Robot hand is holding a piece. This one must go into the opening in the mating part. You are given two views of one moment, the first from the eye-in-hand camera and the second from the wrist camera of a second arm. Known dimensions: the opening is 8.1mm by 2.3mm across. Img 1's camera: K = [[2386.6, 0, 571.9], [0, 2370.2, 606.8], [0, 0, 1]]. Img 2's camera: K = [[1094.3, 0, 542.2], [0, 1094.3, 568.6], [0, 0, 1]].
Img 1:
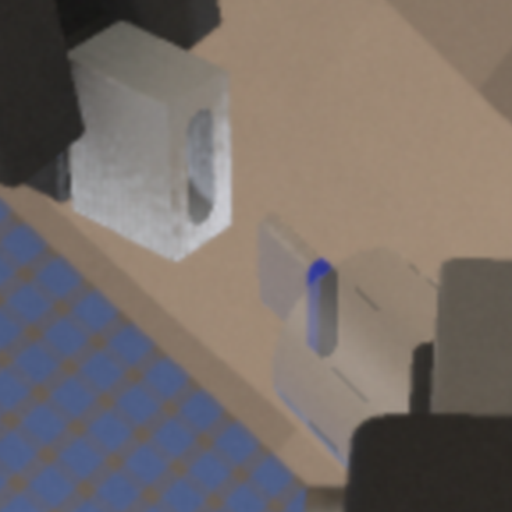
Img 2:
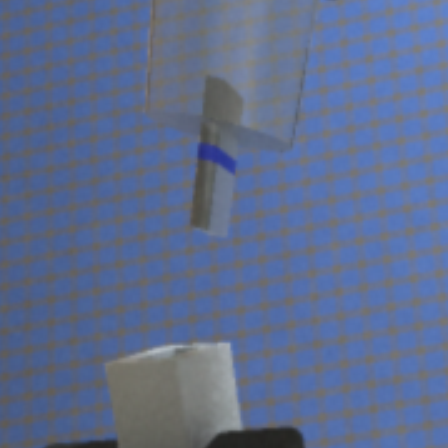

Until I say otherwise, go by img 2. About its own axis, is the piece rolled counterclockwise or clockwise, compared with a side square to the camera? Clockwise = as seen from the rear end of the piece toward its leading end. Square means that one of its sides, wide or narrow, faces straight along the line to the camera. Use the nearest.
clockwise
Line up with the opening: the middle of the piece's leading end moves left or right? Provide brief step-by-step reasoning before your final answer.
Leading end at (208, 232), opening at (170, 352)
Gap along the axis ≈ 8.4 mm
Pushed straight in, it lands at (225, 350)
Its miss has a component of 54.6 px right
Scale that way ≈ 13.96 px/mm
Offset = 54.6 / 13.96 = 3.9 mm
=> left
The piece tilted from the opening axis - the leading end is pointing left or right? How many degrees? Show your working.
Leading end at (208, 232)
10 mm back along its center line: (226, 87)
If it were straight, that would be at (187, 81)
The difference has a component of 37.9 px right
At about 14.82 px/mm, that's 37.9 / 14.82 = 2.6 mm
Its rear end leans asin(2.6 / 10) = 15° that way, so its leading end points left
=> left, 15°
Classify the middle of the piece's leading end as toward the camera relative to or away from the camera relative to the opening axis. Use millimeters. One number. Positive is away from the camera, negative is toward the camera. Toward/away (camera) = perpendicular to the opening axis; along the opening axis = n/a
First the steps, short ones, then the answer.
Img 2: leading end at (208, 232), opening at (170, 352)
Img 1: leading end at (267, 256), opening at (200, 167)
Let g be the gap along the axis, d the offset away from img 2's camera, and s the offset to the right in img 2
s ≈ 3.9 mm
In img 2 it looks 8.2 mm out along the axis: 1.0 g + 0.09 d = 8.2
In img 1 it looks 2.9 mm across the axis (down is positive): 0.43 d + 0.9 s = 2.9
Solving: g = 8.3 mm, d = -1.4 mm
=> -1.4
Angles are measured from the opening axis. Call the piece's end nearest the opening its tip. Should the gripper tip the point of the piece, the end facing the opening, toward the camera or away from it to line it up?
Away from it
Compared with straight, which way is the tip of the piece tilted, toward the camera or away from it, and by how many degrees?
Toward the camera, 2°
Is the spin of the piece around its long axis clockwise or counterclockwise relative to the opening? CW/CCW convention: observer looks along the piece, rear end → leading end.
counterclockwise
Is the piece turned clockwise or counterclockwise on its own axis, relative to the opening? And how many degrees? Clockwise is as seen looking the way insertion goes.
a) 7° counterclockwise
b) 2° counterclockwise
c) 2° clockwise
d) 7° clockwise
a
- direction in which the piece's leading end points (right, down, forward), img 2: [-0.18, 0.97, 0.19]
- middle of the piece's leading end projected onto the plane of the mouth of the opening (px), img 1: (153, 199)
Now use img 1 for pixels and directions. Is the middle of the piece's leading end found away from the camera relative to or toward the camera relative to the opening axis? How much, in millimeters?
toward, 3.1 mm
